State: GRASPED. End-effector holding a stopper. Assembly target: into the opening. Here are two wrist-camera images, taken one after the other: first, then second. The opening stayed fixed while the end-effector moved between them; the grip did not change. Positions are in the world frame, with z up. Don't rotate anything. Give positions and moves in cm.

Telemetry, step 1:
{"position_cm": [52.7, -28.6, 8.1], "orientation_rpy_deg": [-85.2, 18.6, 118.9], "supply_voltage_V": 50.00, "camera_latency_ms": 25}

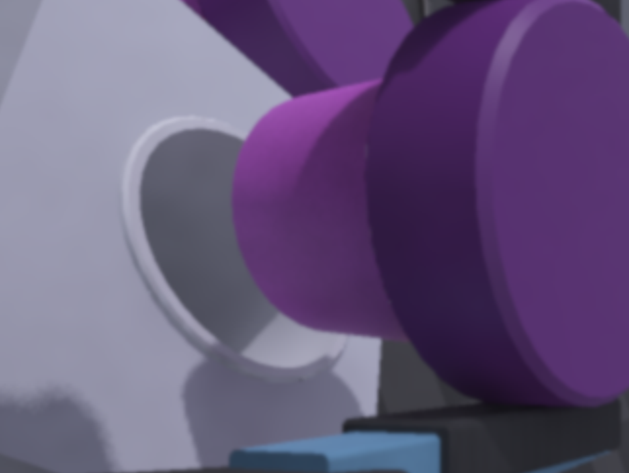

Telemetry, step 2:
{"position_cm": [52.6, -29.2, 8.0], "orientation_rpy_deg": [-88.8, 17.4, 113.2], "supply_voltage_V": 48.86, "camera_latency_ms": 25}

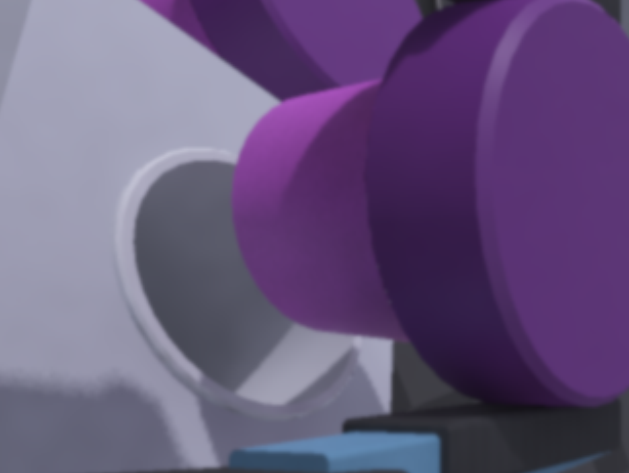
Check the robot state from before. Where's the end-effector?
[52.6, -29.2, 8.0]
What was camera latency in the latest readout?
25 ms
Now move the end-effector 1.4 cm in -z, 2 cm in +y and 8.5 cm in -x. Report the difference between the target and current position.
[-8.5, 2.0, -1.4]
